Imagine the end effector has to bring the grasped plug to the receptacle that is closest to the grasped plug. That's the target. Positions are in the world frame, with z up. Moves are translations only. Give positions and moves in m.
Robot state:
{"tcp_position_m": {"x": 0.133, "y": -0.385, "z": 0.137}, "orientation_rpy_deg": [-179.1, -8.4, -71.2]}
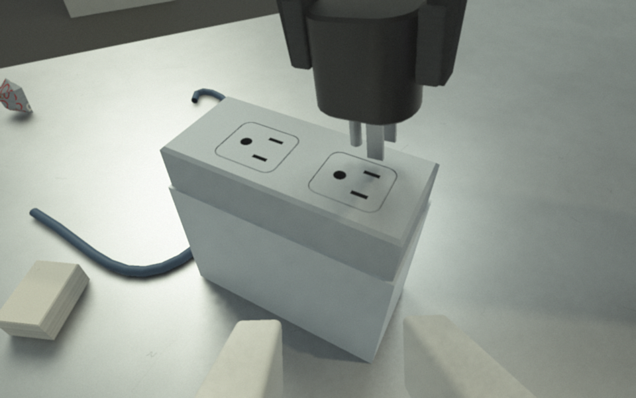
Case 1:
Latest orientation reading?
[-179.1, -8.4, -71.2]
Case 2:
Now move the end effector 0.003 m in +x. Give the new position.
{"x": 0.136, "y": -0.385, "z": 0.137}
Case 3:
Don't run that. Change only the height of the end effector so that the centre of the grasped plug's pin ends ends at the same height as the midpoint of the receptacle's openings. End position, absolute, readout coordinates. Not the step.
{"x": 0.133, "y": -0.385, "z": 0.130}
